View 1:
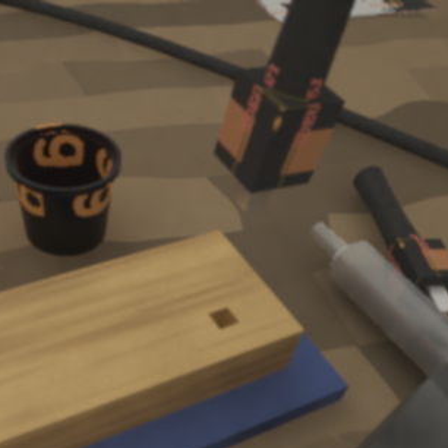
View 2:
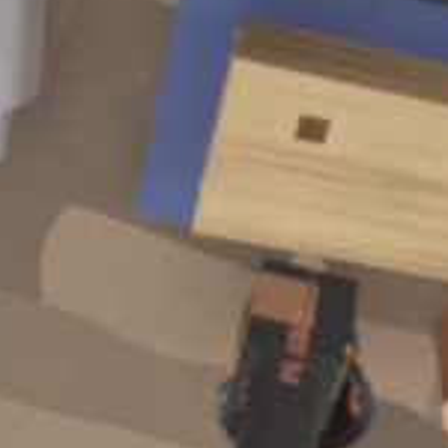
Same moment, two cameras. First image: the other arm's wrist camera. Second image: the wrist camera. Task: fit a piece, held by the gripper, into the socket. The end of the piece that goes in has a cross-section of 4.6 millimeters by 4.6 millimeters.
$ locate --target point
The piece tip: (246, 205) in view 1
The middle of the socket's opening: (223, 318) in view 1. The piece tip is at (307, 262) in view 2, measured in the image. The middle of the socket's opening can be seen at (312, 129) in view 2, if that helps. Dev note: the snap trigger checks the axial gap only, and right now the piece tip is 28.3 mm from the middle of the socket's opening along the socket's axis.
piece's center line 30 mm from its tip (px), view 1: (311, 31)
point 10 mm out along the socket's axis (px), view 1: (232, 284)
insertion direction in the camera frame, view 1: [-0.07, 0.63, 0.78]
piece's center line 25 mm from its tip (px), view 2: (282, 406)
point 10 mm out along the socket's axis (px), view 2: (311, 169)
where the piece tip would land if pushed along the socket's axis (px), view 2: (310, 138)
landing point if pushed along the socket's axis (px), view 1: (219, 312)

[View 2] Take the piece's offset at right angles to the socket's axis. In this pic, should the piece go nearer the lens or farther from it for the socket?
Nearer

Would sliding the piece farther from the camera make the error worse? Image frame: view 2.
Yes

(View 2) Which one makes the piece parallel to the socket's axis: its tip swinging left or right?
left

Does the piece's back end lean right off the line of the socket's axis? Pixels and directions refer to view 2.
no

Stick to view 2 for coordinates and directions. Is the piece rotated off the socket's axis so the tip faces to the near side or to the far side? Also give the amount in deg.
far side, 3°

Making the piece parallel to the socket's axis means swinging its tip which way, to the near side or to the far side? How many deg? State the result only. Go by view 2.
near side, 3°
